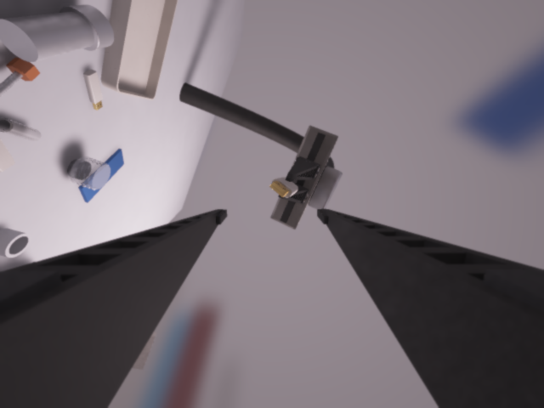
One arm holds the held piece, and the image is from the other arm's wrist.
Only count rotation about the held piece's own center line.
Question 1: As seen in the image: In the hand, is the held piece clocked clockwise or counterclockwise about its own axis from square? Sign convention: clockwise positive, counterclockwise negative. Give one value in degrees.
15.0
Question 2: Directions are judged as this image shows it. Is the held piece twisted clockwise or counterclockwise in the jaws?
clockwise
